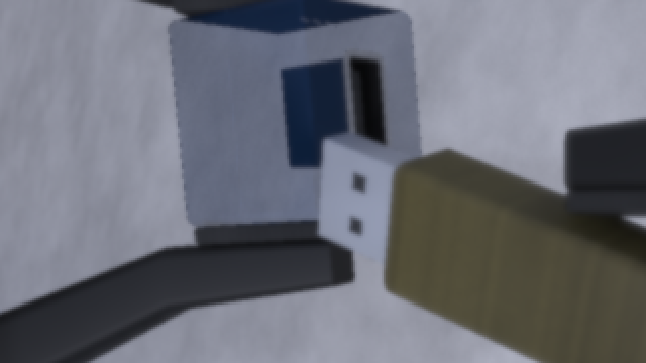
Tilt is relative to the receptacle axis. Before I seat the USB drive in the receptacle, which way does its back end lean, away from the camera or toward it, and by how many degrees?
Away from the camera, by 3 degrees.

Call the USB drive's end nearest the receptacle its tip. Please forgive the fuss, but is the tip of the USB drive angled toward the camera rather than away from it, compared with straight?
Yes

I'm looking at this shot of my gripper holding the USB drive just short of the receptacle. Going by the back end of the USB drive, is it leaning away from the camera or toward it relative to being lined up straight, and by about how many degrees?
Away from the camera, 3°

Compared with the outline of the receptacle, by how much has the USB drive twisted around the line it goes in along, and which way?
Anticlockwise, 12°.

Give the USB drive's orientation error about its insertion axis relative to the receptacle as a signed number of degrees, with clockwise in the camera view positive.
-12°

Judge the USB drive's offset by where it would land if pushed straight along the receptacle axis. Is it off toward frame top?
No

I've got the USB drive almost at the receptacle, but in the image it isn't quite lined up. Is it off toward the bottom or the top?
bottom

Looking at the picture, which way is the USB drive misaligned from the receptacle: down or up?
Down

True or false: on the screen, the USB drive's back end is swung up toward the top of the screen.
False

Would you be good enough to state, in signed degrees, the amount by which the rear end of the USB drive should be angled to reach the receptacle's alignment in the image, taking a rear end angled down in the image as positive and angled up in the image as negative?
-23°

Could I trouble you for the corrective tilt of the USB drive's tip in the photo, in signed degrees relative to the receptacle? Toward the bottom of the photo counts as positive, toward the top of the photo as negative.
+23°

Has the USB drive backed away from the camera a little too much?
No

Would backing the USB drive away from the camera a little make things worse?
No
